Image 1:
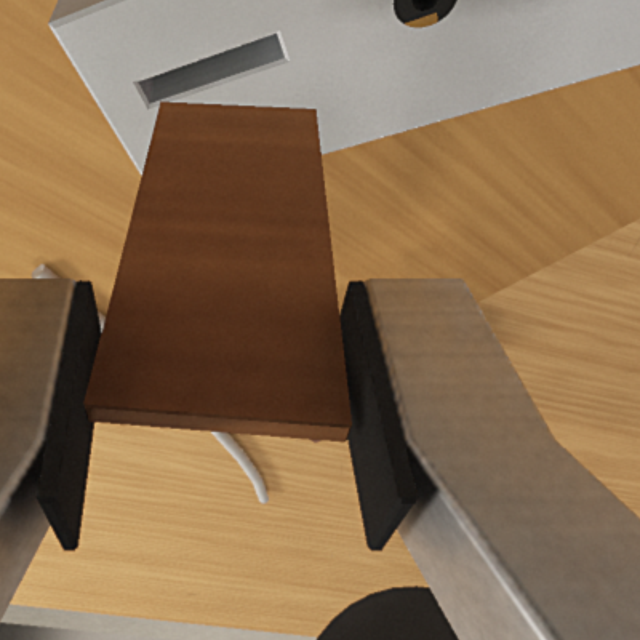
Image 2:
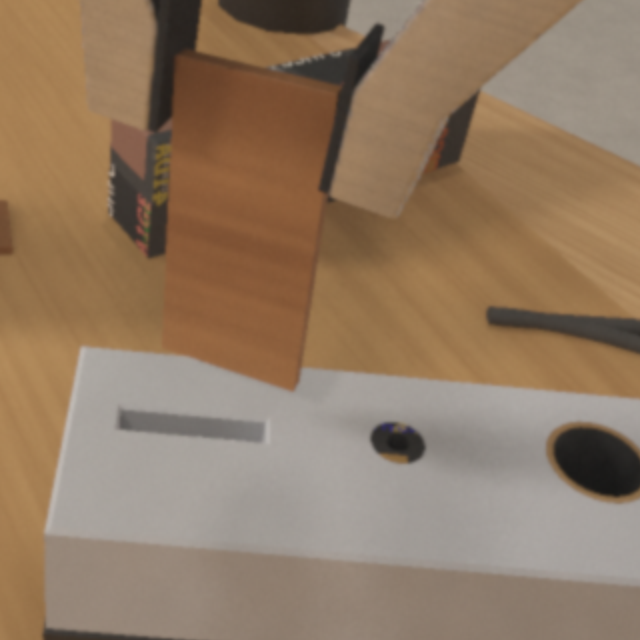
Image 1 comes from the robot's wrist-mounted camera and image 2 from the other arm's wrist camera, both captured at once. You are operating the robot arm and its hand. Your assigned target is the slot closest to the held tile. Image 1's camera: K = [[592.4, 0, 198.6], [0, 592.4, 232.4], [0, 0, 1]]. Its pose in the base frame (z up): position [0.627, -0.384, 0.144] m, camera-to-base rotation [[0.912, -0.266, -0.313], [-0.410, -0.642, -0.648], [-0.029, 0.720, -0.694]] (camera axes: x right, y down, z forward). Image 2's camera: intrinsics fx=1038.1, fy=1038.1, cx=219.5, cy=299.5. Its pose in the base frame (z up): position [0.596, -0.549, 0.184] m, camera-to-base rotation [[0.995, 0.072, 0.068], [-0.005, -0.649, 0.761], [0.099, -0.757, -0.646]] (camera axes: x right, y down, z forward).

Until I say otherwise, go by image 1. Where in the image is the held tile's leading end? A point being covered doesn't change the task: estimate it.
(237, 112)
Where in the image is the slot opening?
(209, 72)
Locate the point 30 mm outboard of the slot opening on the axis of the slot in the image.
(206, 194)
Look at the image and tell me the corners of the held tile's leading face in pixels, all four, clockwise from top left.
(160, 100), (316, 108), (313, 124), (161, 117)
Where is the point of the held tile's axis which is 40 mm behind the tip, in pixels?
(221, 332)
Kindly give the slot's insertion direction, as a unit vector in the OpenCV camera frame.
[0.03, -0.72, 0.69]
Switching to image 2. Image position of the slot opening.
(193, 423)
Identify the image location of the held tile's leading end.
(229, 365)
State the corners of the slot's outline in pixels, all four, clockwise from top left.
(121, 406), (266, 420), (266, 440), (118, 427)
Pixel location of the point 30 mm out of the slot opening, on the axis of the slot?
(210, 285)
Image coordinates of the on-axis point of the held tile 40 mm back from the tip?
(251, 138)
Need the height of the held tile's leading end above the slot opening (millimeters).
14.0 mm
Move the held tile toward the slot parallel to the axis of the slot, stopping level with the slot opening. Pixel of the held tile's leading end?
(220, 426)
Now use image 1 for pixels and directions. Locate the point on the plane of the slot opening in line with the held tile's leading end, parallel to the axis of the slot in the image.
(236, 62)
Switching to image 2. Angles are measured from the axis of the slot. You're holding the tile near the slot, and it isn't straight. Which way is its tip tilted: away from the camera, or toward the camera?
toward
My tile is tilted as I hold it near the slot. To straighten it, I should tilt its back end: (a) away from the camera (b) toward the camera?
b
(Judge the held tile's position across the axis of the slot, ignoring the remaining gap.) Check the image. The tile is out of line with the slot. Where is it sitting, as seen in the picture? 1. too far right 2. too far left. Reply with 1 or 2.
1
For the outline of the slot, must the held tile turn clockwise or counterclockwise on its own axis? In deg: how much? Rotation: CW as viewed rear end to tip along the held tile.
Counterclockwise, 22.1°
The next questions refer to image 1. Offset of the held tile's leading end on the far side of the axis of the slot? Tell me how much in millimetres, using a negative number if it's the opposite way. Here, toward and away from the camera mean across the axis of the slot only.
-1.6
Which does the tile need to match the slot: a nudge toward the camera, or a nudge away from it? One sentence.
It needs a nudge away from the camera.
